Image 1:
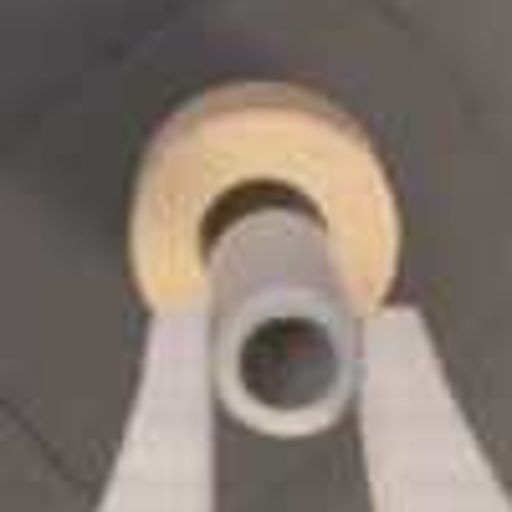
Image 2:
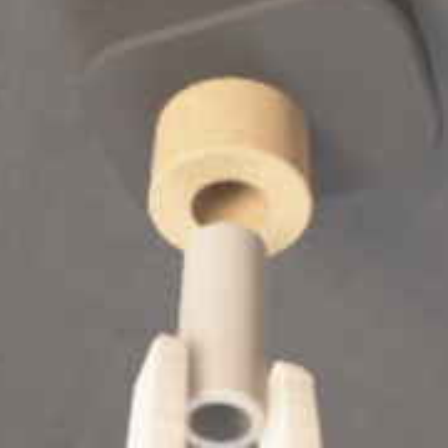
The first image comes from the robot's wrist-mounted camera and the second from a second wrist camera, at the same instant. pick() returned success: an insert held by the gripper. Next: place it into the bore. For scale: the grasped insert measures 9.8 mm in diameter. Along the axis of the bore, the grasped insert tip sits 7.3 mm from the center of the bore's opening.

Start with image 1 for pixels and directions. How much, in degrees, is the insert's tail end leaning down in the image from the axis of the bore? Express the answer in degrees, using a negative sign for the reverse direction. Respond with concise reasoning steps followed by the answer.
Tip at (274,275)
20 mm back along its center line: (287,358)
If it were straight, that would be at (283,354)
The difference has a component of 3.5 px down in the image
At about 14.84 px/mm, that's 3.5 / 14.84 = 0.2 mm
Its tail end leans asin(0.2 / 20) = 1° that way, so its tip points up in the image
Answer: 1
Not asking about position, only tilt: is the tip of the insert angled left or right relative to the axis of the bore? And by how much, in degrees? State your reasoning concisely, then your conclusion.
Tip at (274,275)
20 mm back along its center line: (287,358)
If it were straight, that would be at (283,354)
The difference has a component of 3.9 px right
At about 15.51 px/mm, that's 3.9 / 15.51 = 0.3 mm
Its tail end leans asin(0.3 / 20) = 1° that way, so its tip points left
Answer: Left, 1°
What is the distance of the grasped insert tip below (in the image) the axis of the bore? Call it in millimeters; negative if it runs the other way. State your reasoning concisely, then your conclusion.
Tip at (274,275), bore at (263,242)
Gap along the axis ≈ 7.3 mm
Pushed straight in, it lands at (271,251)
Its miss has a component of 8.6 px down in the image
Scale that way ≈ 12.72 px/mm
Offset = 8.6 / 12.72 = 0.7 mm
Answer: 0.7
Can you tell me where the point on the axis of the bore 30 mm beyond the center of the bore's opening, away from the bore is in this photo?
(275,356)
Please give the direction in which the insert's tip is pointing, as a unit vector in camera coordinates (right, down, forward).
[-0.01, -0.30, 0.95]
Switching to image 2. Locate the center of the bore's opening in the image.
(230,208)
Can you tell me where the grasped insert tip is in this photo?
(226,252)
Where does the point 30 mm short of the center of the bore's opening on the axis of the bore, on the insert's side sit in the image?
(224,442)
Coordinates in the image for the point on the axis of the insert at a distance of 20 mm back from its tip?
(220,410)
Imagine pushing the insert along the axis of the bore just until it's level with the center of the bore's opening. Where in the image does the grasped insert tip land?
(227,204)
